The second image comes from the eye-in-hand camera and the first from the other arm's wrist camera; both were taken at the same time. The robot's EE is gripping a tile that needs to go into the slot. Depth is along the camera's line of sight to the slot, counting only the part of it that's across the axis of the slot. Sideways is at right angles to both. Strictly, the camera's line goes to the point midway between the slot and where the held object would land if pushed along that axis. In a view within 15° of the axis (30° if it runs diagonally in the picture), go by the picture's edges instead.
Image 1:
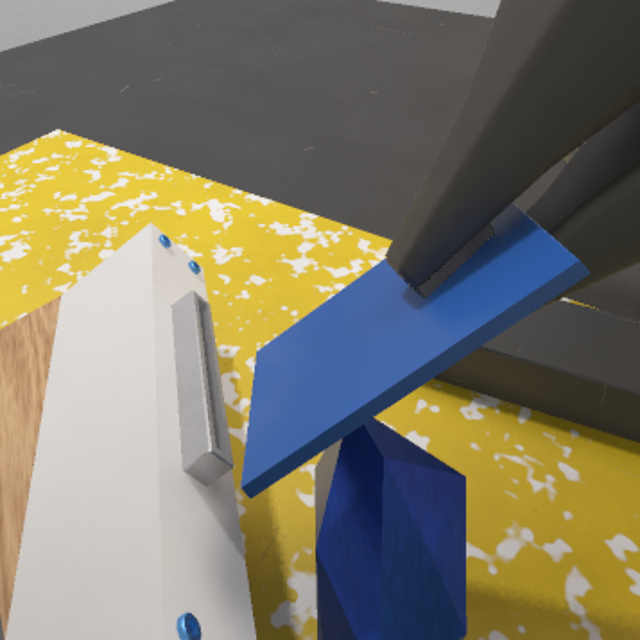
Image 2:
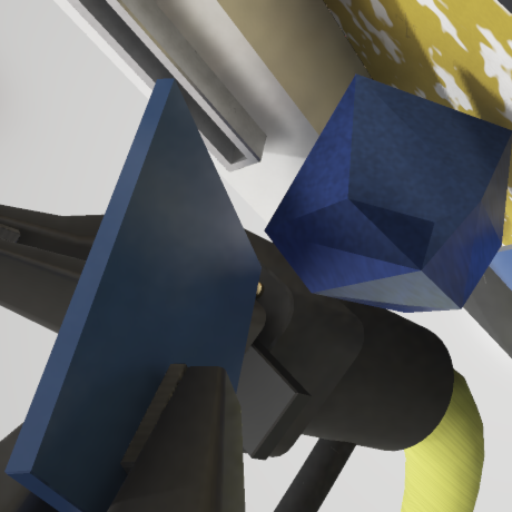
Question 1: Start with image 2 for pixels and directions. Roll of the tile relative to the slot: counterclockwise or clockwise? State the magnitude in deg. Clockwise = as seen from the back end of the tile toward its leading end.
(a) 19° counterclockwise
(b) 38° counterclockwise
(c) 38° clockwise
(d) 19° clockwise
d
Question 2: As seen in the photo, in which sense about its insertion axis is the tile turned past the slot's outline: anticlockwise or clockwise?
clockwise
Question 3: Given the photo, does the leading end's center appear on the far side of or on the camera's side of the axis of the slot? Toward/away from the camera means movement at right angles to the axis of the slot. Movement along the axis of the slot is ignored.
Far side
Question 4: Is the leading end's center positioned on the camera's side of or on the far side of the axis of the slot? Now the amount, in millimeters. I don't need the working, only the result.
Far side, 14 mm
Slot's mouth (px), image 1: (210, 366)
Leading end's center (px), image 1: (253, 413)
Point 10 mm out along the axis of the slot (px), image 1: (242, 342)
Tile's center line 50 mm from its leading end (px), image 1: (454, 273)
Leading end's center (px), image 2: (216, 185)
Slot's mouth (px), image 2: (149, 62)
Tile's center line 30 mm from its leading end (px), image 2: (181, 316)
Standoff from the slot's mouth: 9 mm
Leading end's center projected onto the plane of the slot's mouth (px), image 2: (226, 151)
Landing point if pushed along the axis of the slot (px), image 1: (218, 437)
